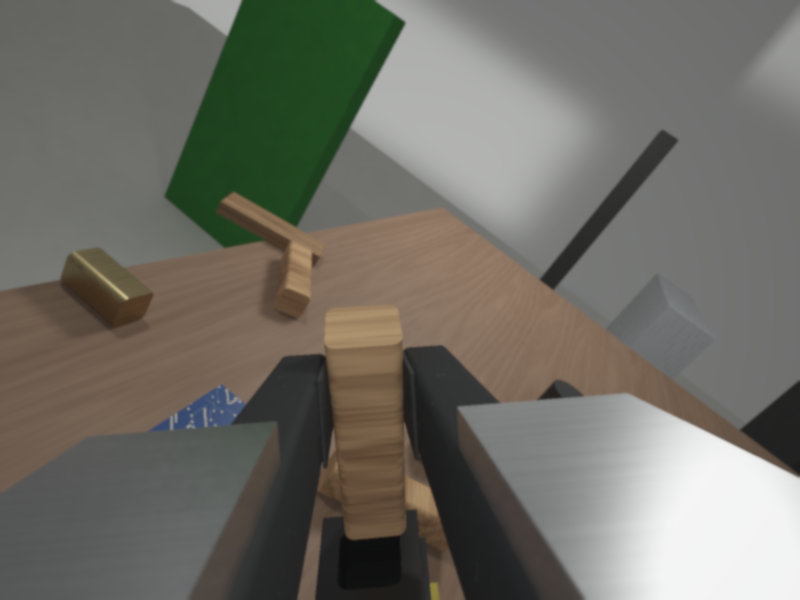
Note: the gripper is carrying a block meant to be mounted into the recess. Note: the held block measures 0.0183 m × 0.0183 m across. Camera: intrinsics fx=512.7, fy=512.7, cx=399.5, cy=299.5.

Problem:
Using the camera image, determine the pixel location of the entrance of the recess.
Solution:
(369,557)
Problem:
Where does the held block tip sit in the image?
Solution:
(374,511)
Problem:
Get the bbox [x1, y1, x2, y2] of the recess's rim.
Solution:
[336, 527, 402, 591]
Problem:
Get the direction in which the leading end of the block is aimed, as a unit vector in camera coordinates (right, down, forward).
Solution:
[0.02, 0.87, 0.50]
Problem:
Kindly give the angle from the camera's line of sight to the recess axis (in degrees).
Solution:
34°
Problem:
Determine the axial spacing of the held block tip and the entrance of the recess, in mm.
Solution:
10 mm
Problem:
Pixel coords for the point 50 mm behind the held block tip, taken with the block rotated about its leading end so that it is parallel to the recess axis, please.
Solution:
(353,385)
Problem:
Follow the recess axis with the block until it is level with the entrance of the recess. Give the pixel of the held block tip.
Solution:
(377,532)
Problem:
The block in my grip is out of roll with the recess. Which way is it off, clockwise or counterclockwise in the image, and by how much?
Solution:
Counterclockwise, by 3°.
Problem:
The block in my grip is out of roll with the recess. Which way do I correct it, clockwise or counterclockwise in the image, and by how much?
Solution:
Clockwise, by 3°.
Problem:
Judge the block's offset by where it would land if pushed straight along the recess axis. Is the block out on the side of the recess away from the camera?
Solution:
Yes
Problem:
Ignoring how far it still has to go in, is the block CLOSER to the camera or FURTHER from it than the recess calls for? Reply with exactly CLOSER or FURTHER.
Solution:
FURTHER
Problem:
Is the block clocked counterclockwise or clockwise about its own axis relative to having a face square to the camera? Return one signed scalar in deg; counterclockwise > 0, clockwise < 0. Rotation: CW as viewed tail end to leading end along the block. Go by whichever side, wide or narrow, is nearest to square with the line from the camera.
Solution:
0
